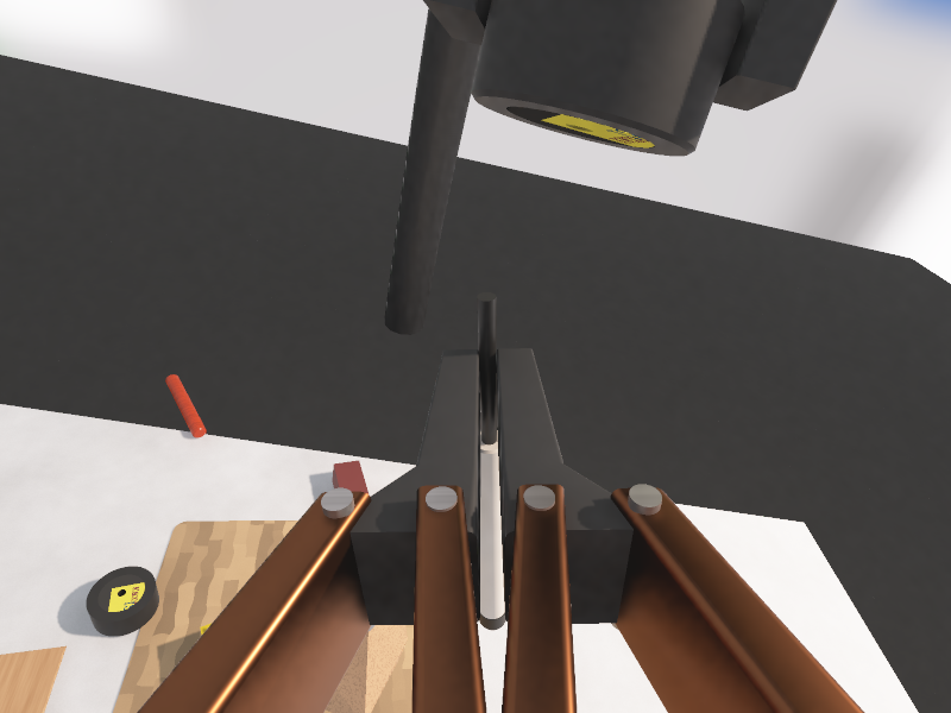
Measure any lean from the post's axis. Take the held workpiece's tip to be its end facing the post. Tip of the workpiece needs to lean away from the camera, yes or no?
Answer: Yes
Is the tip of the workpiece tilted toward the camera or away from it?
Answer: toward
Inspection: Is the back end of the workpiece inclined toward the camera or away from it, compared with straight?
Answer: The back end is inclined 16° away from the camera.
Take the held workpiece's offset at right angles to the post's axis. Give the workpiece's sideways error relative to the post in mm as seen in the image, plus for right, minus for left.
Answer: +16.4 mm
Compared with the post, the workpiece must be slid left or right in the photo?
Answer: Left
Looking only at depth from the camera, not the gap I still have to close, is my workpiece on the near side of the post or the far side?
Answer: It's on the near side.
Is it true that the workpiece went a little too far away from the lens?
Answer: No
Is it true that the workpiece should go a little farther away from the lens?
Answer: Yes
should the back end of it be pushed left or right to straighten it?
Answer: left
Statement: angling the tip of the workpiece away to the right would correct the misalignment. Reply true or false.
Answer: true
